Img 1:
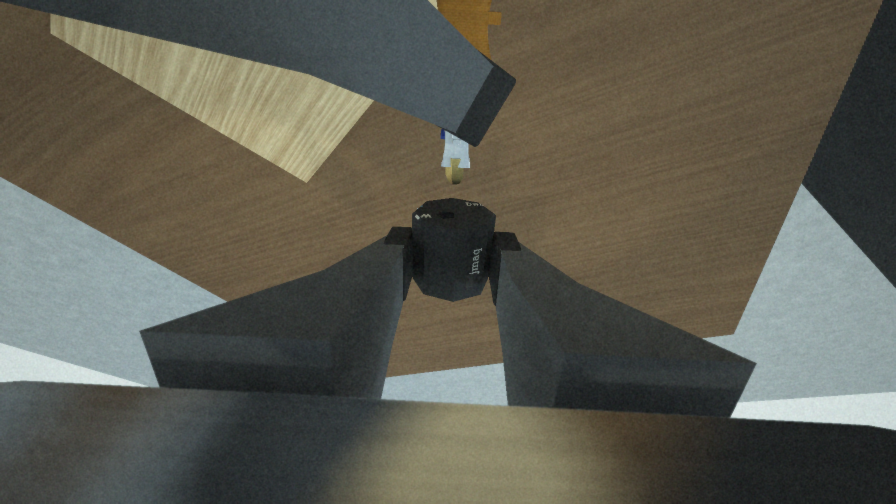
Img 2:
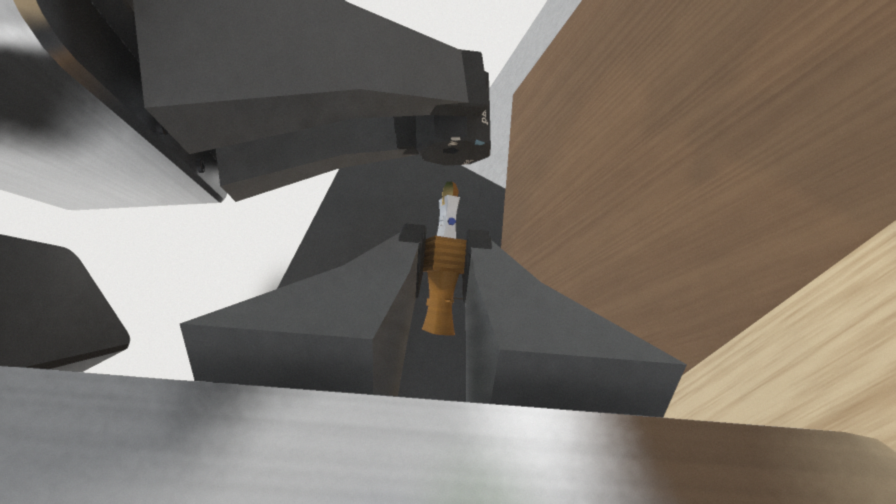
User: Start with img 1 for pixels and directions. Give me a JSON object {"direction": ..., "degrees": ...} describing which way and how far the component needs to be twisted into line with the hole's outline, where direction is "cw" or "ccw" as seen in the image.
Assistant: {"direction": "ccw", "degrees": 6}
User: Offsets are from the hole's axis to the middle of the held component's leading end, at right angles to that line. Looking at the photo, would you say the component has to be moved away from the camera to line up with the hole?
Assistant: No
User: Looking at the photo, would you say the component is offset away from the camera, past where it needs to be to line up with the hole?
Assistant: Yes
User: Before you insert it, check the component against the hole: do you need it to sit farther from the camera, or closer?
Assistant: Closer
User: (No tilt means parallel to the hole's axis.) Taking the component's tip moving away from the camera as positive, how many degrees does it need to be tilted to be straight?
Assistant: -6°
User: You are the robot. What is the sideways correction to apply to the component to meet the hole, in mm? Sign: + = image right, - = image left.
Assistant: -2.5 mm
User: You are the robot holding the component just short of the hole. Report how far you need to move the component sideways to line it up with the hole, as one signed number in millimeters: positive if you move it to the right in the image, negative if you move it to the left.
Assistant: -2.5 mm
